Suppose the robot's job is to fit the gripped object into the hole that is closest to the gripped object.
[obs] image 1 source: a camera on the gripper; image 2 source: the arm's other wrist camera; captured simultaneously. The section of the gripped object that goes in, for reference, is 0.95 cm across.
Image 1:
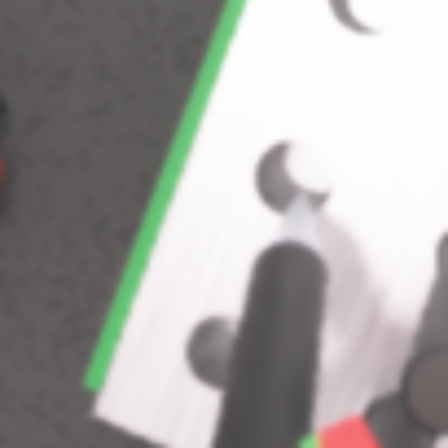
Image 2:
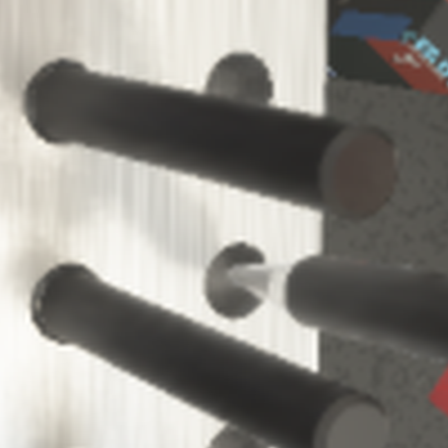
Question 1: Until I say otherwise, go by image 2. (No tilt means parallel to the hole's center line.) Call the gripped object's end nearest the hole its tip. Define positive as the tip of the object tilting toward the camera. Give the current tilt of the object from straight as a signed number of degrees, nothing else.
-11
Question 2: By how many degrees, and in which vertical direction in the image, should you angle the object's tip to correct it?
3° up
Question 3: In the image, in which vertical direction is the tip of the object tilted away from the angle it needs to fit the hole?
Down
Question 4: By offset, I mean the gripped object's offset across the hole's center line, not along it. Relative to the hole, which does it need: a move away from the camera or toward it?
away
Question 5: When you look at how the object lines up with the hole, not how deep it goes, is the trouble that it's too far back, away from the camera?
No
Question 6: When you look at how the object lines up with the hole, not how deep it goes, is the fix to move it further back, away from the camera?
Yes
